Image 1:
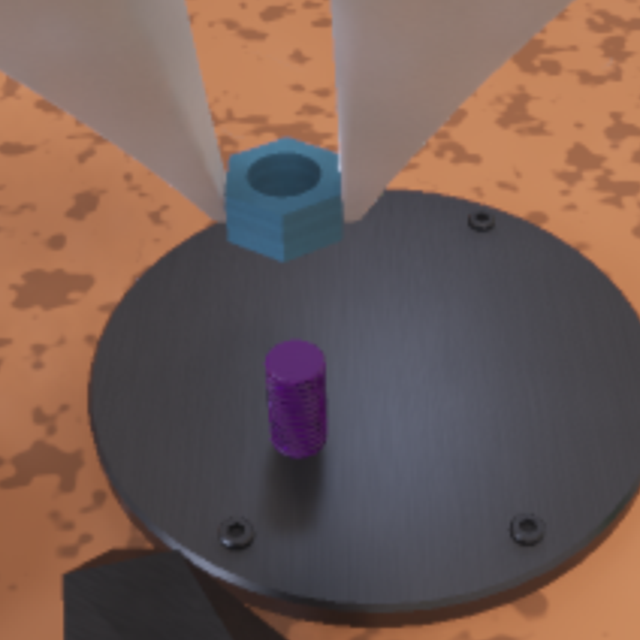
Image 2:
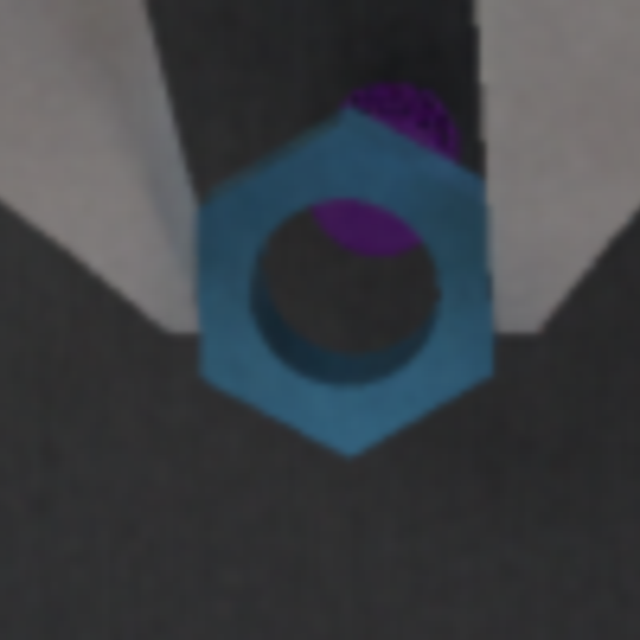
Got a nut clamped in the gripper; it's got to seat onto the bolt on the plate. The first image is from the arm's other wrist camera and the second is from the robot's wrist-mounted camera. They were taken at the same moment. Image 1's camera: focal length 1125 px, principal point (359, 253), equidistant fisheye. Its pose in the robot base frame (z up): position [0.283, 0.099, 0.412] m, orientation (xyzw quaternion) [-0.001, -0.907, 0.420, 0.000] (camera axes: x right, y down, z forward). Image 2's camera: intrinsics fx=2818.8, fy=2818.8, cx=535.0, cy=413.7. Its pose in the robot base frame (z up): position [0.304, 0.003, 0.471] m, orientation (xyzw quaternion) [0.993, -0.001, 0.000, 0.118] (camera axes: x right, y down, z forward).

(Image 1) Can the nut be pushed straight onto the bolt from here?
Yes. It's lined up and straight, so push it straight on.

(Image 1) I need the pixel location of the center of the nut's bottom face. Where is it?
(286, 221)

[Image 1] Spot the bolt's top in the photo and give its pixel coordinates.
(294, 359)

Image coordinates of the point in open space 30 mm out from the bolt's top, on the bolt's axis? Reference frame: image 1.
(286, 212)

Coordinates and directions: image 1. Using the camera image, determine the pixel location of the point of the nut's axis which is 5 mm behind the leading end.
(285, 194)

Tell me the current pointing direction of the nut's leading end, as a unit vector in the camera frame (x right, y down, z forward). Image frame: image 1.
[0.00, 0.76, 0.65]

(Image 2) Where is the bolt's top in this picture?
(378, 187)

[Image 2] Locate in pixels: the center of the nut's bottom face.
(354, 265)

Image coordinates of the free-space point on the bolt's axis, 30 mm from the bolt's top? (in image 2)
(350, 269)

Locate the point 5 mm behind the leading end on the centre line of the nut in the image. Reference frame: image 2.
(348, 281)

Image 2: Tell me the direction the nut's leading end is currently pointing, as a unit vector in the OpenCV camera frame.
[0.00, -0.23, 0.97]

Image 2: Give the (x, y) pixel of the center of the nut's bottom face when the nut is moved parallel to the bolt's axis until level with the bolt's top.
(380, 189)

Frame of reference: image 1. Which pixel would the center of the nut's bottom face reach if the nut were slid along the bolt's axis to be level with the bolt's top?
(294, 359)
